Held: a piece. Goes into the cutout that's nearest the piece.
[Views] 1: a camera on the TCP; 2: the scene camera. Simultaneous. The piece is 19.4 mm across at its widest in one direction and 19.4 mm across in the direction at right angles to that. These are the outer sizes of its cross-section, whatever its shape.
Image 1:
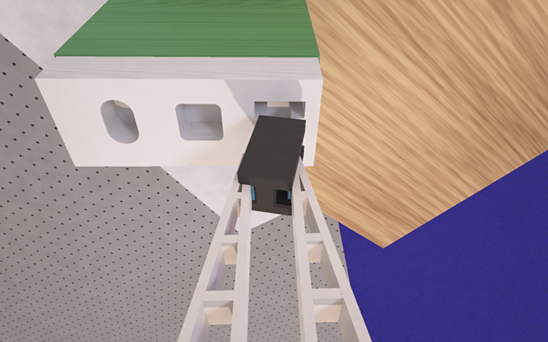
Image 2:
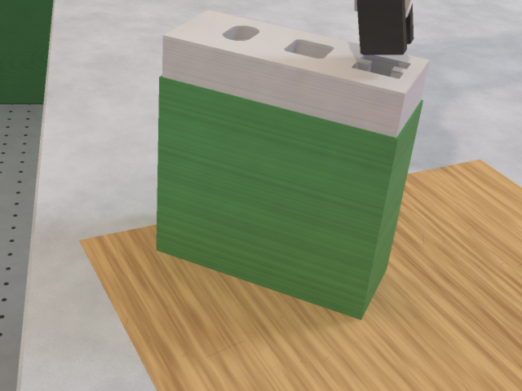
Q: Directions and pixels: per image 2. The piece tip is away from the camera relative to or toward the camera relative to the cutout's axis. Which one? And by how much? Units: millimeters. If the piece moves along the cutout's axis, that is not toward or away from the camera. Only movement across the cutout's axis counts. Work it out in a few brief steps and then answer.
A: Image 2: tip at [387, 48], cutout at [381, 65]
Image 1: tip at [282, 134], cutout at [279, 123]
Let g be the gap along the axis, d the offset away from image 2's camera, and s the offset to the right in image 2
s ≈ 1.2 mm
In image 2 it looks 8.0 mm out along the axis: 0.94 g + 0.35 d = 8.0
In image 1 it looks 5.0 mm out along the axis: 0.56 g - 0.82 d - 0.12 s = 5.0
Solving: g = 8.6 mm, d = -0.4 mm
So: toward, 0.4 mm
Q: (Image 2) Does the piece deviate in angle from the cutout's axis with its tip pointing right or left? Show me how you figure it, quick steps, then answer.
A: Tip at [387, 48]
20 mm back along its center line: [385, 3]
If it were straight, that would be at [395, 4]
The difference has a component of 10.2 px left
At about 2.32 px/mm, that's 10.2 / 2.32 = 4.4 mm
Its rear end leans asin(4.4 / 20) = 13° that way, so its tip points right
So: right
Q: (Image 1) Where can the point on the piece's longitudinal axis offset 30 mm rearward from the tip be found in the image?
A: [268, 184]
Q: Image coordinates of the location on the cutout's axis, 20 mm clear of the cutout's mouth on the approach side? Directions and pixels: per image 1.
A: [280, 151]
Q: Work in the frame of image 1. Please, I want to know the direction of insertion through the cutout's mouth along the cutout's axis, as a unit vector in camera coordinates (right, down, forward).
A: [-0.02, -0.67, 0.75]
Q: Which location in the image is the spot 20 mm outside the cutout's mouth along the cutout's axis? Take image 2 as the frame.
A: [389, 22]
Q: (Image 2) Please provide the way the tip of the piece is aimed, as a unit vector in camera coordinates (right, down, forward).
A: [0.13, 0.87, 0.48]
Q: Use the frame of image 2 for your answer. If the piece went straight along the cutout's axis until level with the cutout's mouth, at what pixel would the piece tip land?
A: [384, 66]
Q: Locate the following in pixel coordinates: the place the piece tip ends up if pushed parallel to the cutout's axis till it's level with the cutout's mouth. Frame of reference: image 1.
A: [281, 123]
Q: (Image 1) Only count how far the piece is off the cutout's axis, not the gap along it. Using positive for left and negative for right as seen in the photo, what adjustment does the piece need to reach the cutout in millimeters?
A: +1.2 mm
